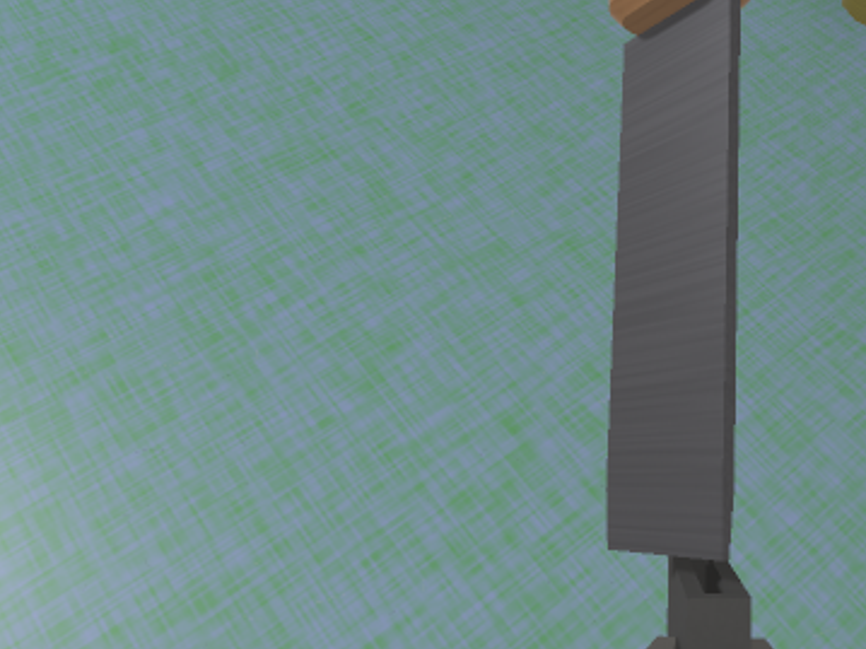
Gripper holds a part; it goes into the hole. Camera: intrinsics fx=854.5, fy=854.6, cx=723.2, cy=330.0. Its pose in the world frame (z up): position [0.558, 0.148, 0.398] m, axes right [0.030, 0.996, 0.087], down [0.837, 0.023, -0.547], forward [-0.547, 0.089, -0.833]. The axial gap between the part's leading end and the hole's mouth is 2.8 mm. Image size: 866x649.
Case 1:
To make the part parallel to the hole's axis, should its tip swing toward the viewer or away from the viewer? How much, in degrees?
8 degrees away
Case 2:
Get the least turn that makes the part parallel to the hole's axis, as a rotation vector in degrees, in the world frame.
[0, 8, 0]
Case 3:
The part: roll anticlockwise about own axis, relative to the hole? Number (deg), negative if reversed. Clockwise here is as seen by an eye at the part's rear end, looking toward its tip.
35
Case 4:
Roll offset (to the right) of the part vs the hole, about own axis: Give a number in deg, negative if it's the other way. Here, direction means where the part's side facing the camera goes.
35
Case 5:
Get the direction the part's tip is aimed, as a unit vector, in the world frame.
[0.92, -0.01, -0.38]
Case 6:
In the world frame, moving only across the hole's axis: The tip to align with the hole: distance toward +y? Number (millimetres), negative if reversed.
6
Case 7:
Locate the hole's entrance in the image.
(705, 569)
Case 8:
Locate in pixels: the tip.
(663, 554)
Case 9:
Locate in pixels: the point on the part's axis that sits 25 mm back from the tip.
(669, 359)
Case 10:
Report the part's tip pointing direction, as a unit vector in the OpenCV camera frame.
[-0.02, 0.98, -0.19]
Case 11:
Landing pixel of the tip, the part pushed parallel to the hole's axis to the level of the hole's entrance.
(663, 577)
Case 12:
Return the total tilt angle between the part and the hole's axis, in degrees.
8
